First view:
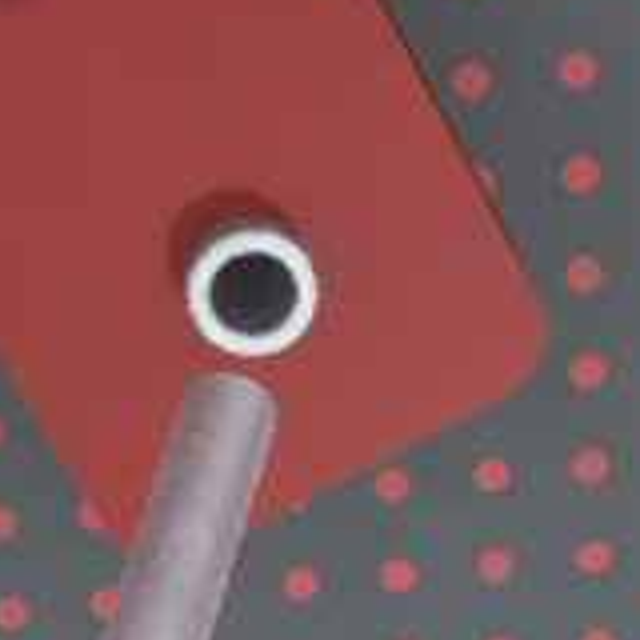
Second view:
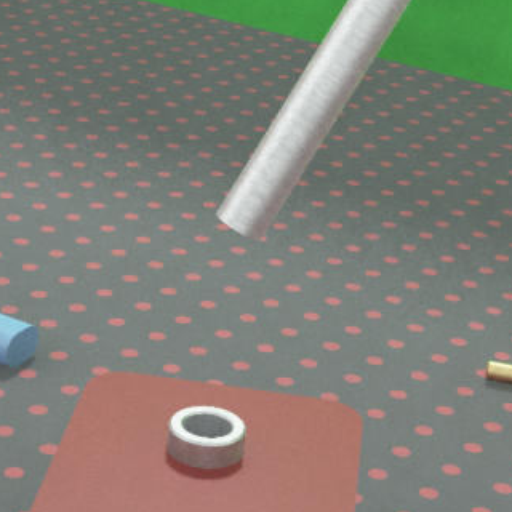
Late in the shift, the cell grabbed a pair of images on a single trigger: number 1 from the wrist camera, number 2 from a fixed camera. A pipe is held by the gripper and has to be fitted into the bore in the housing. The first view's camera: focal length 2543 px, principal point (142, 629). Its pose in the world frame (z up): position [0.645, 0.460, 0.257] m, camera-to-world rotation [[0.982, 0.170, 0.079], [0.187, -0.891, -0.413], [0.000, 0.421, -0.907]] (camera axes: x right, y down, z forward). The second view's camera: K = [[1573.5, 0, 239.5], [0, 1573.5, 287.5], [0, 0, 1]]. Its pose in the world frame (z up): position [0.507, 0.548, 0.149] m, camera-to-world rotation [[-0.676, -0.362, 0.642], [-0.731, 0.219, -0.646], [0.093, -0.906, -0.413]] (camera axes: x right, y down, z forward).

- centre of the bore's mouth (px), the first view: (253, 295)
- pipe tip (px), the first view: (230, 408)
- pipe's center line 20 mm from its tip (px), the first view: (172, 585)
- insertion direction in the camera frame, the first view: [0.00, -0.42, 0.91]
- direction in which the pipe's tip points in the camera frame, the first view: [0.25, -0.74, 0.62]
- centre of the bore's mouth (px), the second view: (207, 424)
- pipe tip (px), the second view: (238, 227)
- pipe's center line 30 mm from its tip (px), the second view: (343, 58)
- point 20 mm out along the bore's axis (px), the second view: (218, 315)
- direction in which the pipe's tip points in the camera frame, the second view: [-0.52, 0.83, 0.18]
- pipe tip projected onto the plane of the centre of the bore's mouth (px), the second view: (217, 435)
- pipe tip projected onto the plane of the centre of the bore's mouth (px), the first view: (218, 277)
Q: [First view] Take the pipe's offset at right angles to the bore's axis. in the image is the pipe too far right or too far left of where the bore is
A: too far left
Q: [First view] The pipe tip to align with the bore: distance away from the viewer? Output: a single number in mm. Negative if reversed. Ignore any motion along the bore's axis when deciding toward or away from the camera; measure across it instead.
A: +2
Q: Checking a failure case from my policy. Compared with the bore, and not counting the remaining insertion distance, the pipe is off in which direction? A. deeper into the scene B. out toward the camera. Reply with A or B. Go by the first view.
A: B
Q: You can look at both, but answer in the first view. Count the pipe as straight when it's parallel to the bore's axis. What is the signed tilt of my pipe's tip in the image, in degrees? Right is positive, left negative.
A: 17°
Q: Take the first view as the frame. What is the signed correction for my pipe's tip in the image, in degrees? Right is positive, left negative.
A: -17°
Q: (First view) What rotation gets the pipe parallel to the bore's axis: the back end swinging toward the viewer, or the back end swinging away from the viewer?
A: toward
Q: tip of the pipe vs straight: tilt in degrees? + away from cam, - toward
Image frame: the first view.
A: -23°
